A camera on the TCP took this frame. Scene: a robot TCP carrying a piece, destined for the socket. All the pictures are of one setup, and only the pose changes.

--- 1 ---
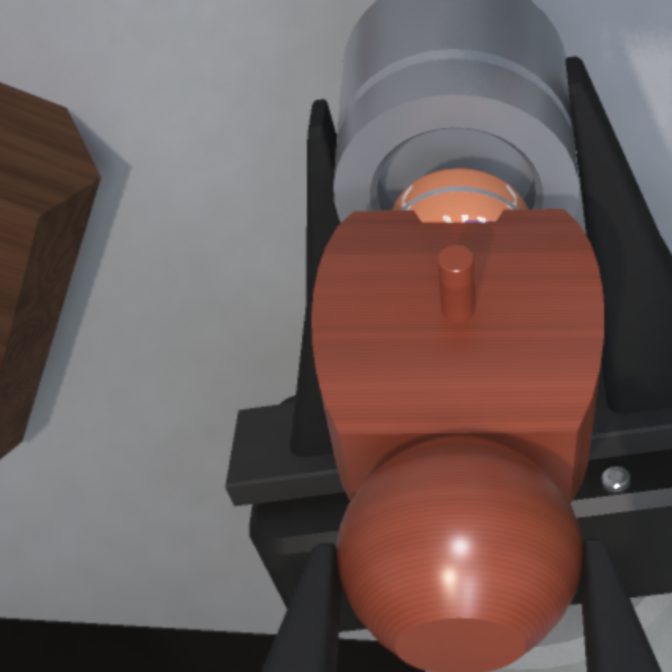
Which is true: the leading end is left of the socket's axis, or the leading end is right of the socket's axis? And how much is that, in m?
Right, 0.0005 m
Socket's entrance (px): (456, 200)
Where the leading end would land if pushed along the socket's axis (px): (460, 200)
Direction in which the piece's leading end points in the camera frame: [-0.02, -0.87, 0.49]

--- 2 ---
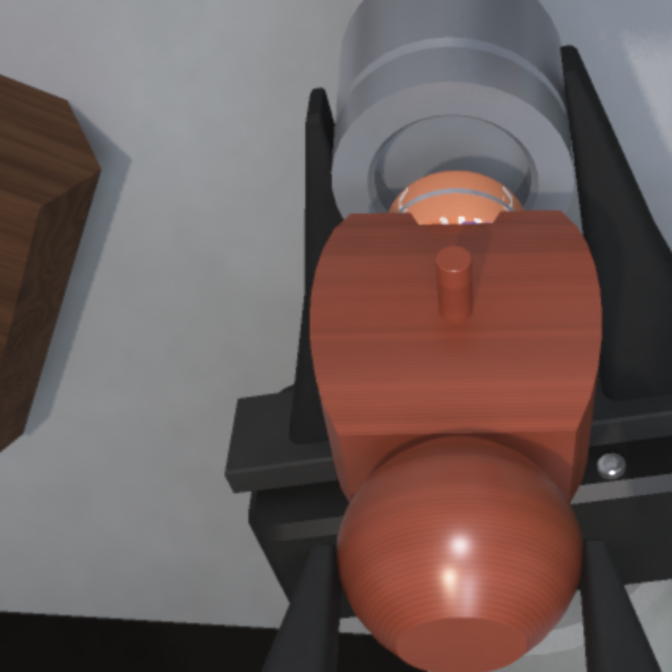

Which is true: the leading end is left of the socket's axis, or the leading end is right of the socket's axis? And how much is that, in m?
Right, 0.0005 m
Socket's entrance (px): (453, 187)
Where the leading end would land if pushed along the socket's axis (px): (456, 186)
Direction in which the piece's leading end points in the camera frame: [-0.03, -0.87, 0.50]

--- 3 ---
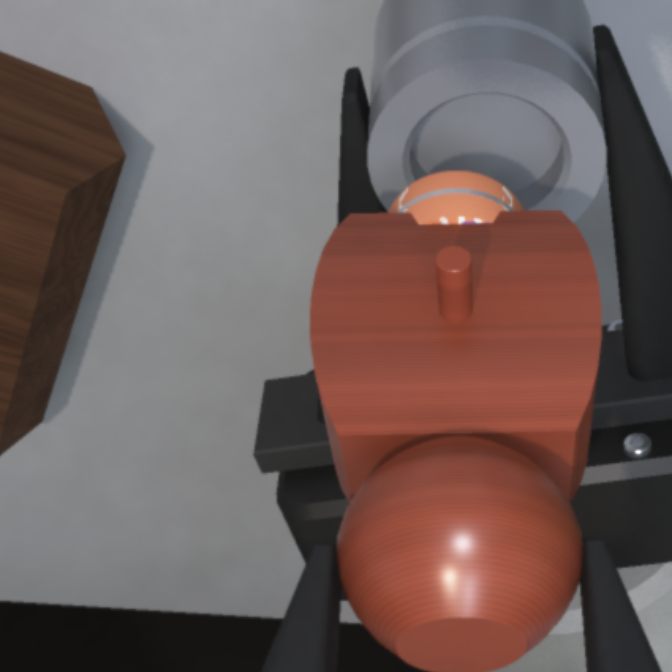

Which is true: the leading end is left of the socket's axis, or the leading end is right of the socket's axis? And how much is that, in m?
Left, 0.0044 m
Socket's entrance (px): (487, 165)
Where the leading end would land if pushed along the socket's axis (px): (456, 166)
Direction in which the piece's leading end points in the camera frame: [-0.03, -0.87, 0.50]

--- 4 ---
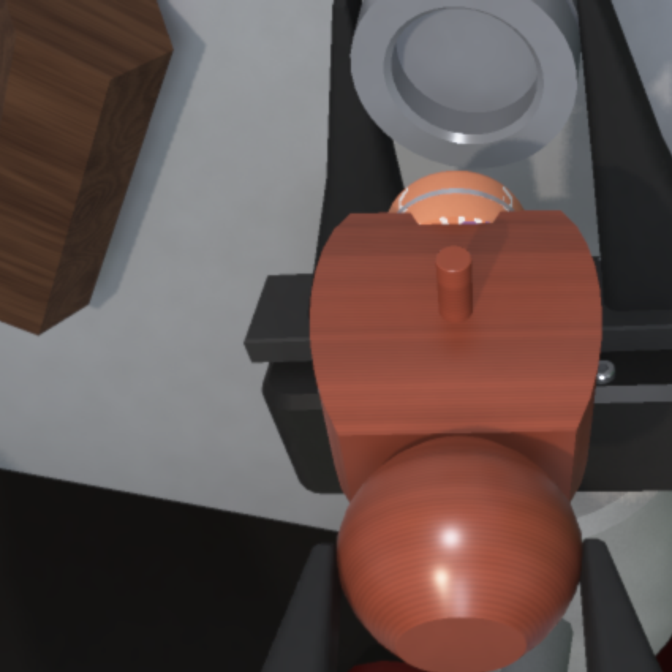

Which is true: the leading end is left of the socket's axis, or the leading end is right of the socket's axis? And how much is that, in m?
Right, 0.0027 m
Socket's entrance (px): (463, 79)
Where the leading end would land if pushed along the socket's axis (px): (481, 81)
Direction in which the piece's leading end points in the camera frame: [-0.03, -0.87, 0.50]

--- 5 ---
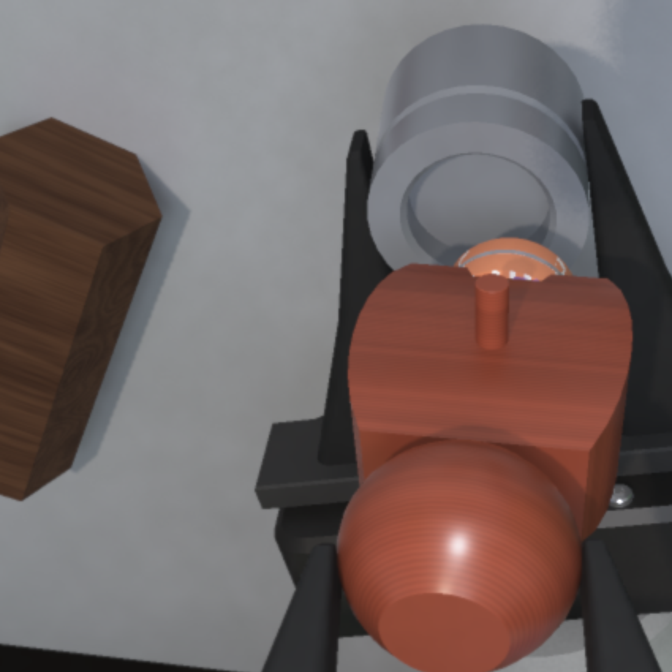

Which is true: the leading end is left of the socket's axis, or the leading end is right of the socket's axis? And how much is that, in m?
Right, 0.0058 m
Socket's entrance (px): (478, 221)
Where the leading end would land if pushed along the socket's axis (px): (515, 223)
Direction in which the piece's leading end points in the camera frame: [0.12, -0.73, 0.67]

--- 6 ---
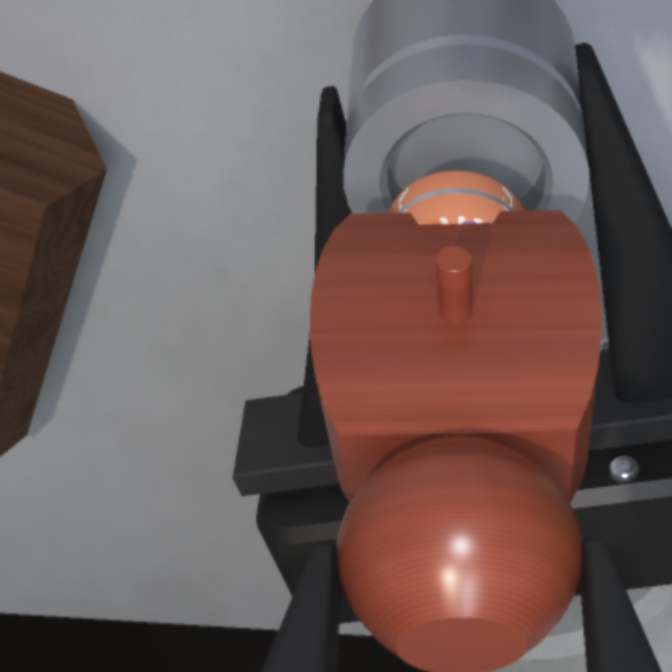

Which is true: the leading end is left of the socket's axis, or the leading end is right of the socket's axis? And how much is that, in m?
Left, 0.0014 m
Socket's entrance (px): (466, 186)
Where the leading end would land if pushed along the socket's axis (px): (456, 195)
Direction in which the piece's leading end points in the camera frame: [-0.03, -0.87, 0.50]

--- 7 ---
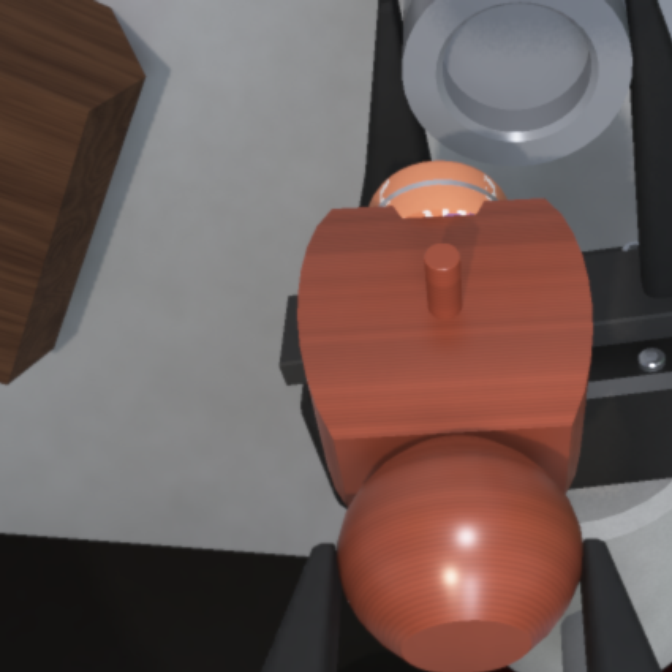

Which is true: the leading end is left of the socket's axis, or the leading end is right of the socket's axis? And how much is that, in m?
Left, 0.0116 m
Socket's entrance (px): (517, 76)
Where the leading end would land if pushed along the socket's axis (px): (439, 75)
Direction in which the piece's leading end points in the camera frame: [-0.07, -0.88, 0.47]

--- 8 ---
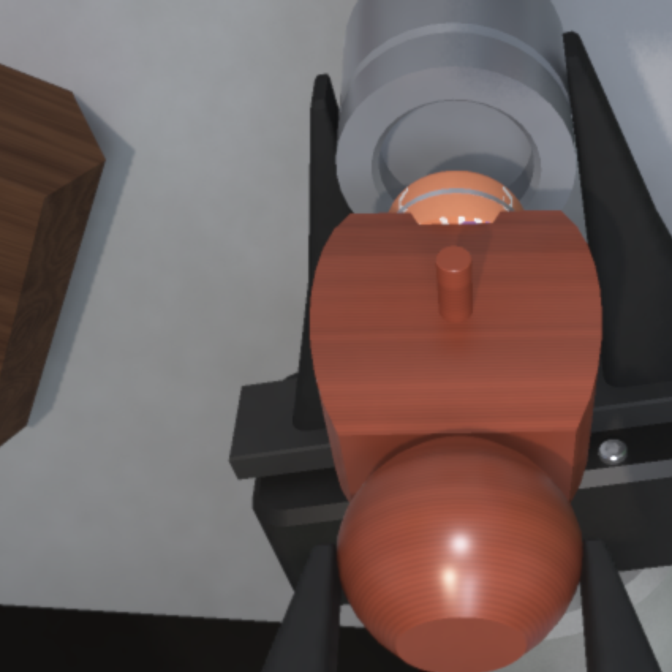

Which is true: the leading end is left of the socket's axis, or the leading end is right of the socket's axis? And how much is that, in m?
0.0000 m
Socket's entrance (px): (456, 172)
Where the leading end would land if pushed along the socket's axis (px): (456, 172)
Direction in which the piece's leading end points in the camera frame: [-0.03, -0.87, 0.50]
